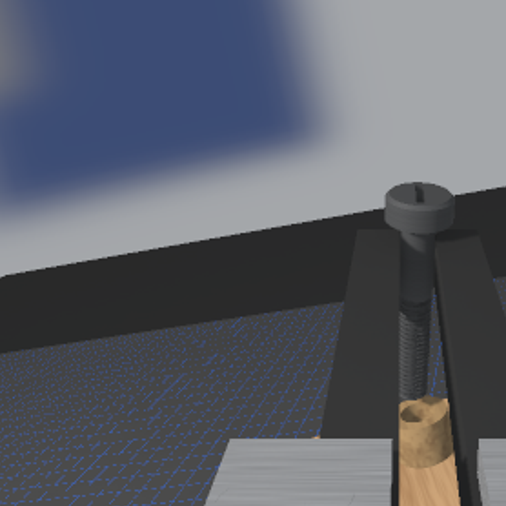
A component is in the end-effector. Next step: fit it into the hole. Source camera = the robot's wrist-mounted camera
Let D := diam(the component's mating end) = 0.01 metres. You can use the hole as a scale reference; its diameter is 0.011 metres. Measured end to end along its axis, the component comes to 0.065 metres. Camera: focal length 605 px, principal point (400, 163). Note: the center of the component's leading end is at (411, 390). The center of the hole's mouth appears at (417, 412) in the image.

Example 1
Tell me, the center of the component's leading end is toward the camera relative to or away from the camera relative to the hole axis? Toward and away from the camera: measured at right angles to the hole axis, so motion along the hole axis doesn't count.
away
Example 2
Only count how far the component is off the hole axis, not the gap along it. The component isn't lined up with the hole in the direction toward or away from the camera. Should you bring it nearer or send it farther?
Nearer
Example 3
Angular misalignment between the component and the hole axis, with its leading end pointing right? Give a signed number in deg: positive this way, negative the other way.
-12
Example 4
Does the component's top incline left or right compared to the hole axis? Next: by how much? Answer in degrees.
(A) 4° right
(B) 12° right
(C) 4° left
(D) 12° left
B
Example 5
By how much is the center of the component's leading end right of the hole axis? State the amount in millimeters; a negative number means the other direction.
-0.5
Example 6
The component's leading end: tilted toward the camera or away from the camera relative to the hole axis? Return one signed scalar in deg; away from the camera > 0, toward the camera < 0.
14
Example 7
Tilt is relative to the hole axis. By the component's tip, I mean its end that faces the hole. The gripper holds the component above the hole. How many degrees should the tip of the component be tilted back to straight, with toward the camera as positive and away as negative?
+14°
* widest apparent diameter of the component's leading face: 31 px
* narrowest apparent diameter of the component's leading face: 21 px
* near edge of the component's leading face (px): (412, 401)
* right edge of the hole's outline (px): (435, 407)
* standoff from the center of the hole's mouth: 5.8 mm
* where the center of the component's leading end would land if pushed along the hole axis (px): (415, 407)
